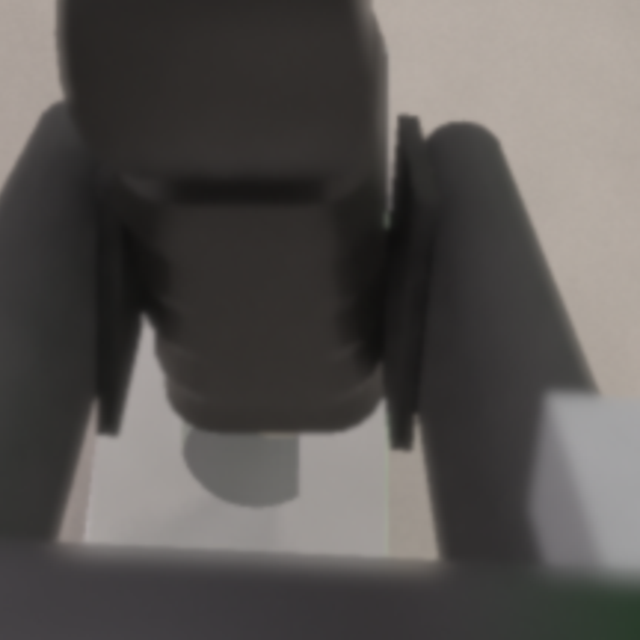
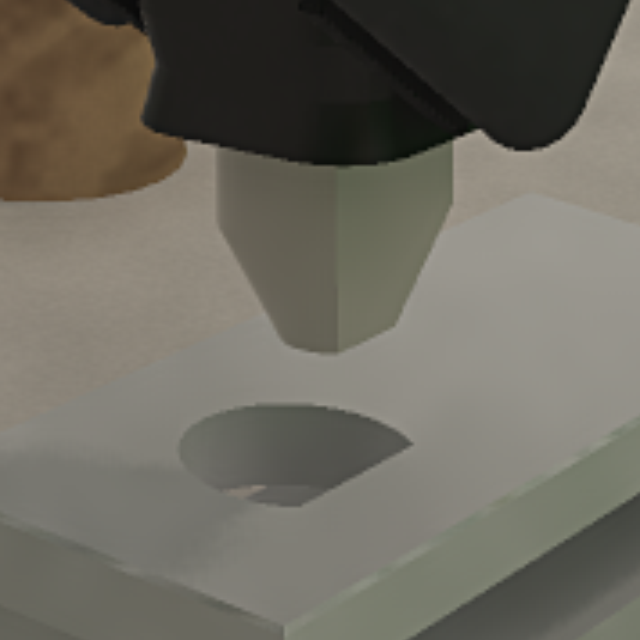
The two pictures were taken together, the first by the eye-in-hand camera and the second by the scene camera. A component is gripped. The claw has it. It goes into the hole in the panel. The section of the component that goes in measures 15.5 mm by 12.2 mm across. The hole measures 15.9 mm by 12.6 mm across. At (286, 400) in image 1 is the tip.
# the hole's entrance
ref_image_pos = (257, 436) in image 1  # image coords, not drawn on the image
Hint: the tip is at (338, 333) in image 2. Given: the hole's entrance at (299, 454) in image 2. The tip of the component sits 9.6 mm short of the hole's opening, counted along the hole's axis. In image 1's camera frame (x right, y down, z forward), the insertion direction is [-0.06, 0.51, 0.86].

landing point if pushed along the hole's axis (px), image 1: (282, 442)
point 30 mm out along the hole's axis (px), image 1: (265, 285)

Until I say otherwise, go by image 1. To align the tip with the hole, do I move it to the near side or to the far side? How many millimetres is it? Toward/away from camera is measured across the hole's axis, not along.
far side, 0.5 mm
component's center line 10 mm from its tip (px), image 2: (338, 184)
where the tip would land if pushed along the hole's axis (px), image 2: (327, 469)
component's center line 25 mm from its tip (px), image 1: (270, 262)

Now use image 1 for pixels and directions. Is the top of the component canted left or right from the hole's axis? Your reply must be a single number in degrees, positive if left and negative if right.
+5.5
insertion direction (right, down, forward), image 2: [-0.11, 0.93, 0.34]
